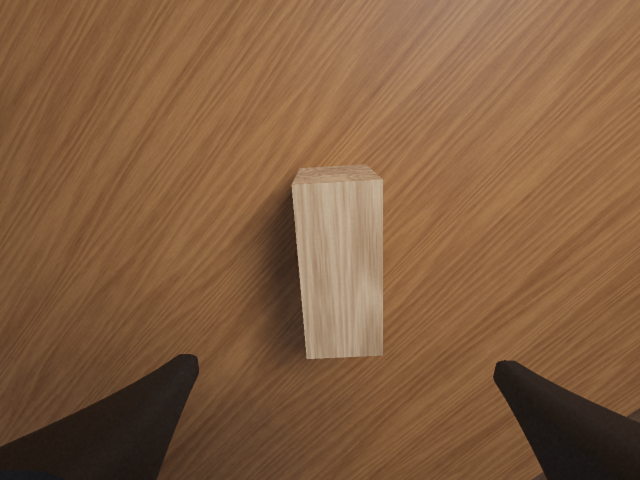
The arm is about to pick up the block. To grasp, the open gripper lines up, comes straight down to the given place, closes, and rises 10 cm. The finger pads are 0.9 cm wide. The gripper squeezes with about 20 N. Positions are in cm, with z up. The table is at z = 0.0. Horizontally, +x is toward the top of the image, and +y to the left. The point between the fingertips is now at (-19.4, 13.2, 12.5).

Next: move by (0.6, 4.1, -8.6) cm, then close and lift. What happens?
A finger hits the block on the way in.

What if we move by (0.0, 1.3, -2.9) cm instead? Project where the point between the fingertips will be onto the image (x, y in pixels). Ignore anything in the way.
(310, 319)

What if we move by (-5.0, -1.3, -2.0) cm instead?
(371, 431)

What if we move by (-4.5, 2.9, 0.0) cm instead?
(265, 467)

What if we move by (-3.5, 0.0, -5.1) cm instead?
(337, 355)

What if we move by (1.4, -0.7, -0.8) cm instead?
(365, 316)

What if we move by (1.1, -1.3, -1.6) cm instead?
(379, 312)

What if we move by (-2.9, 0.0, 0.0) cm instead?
(344, 434)

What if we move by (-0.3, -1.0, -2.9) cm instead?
(364, 325)
